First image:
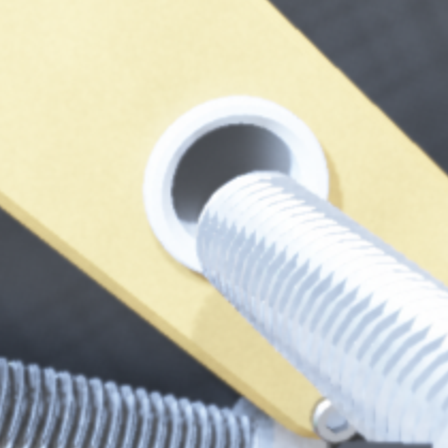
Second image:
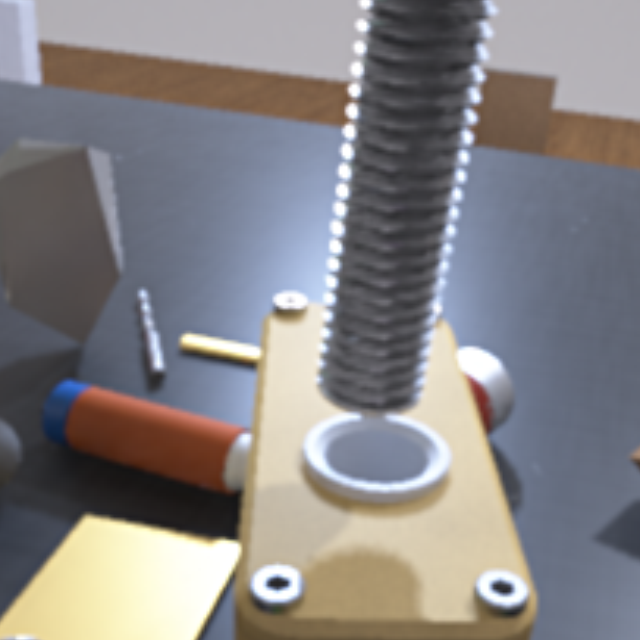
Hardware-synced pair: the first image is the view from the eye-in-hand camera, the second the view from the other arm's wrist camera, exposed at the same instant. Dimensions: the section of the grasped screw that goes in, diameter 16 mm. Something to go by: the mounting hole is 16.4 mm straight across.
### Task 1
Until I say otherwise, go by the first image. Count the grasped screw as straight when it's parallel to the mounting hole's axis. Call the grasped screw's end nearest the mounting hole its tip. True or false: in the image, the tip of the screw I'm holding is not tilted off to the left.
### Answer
False
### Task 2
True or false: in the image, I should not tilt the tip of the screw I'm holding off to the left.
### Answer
True
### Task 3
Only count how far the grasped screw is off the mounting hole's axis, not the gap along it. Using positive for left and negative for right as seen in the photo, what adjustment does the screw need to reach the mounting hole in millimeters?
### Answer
-1.0 mm
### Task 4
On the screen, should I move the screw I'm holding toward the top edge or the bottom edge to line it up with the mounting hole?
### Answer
top
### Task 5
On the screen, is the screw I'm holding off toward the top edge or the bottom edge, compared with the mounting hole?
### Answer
bottom
